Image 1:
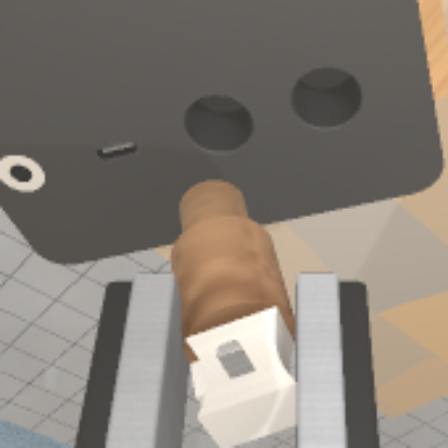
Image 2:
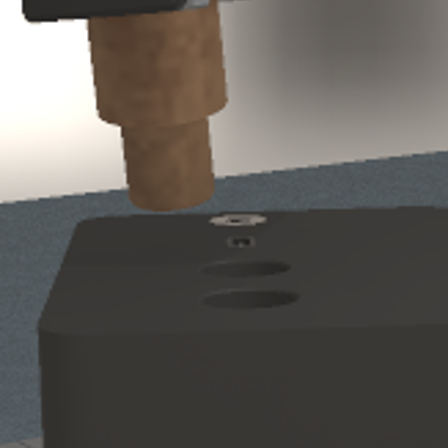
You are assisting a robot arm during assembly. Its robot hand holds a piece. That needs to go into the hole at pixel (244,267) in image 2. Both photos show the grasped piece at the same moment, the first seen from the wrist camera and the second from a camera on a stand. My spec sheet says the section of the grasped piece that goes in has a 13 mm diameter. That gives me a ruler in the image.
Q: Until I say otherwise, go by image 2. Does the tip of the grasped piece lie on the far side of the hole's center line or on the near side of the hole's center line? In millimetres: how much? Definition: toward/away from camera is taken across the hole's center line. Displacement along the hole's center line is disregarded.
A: far side, 4.5 mm
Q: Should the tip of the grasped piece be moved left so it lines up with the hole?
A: no
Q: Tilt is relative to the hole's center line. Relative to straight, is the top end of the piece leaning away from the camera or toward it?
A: It leans 12 degrees toward the camera.
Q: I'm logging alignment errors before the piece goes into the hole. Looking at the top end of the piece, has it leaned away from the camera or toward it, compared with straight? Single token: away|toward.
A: toward
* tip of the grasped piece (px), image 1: (211,204)
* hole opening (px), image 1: (218,125)
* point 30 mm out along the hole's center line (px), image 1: (207,231)
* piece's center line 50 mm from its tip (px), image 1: (258,418)
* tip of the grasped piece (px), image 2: (172,196)
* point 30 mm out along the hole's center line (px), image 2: (239,65)
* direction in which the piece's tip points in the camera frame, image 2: [0.10, 0.94, 0.32]
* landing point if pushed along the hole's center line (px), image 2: (174,264)
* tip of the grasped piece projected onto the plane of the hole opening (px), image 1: (215,171)
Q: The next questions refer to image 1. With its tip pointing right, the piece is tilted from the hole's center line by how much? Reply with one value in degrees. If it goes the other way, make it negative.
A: -12
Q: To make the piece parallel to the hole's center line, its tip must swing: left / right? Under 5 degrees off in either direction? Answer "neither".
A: right
